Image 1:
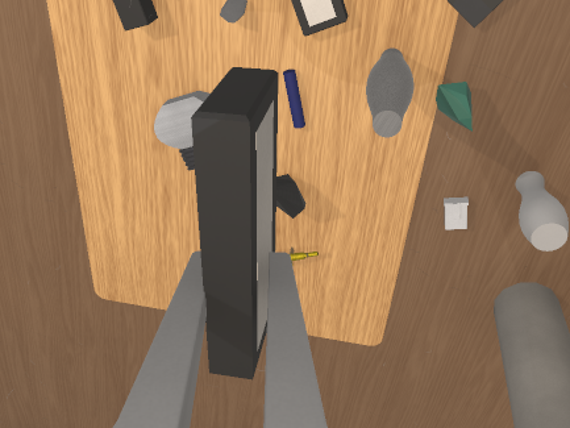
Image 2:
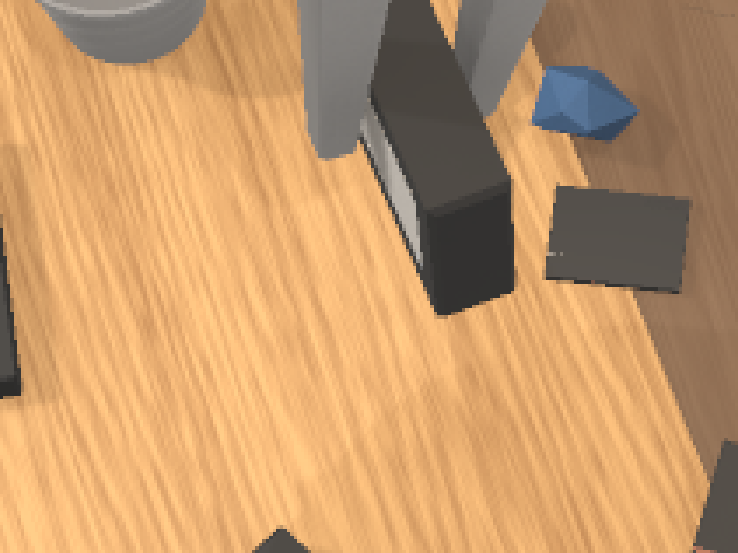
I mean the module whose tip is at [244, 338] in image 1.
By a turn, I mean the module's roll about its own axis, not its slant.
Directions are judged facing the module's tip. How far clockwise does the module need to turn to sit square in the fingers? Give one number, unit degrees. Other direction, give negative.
10

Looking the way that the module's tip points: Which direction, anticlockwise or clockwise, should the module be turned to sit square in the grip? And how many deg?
anticlockwise, 10°

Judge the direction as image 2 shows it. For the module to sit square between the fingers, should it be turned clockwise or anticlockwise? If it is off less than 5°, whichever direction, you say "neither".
clockwise
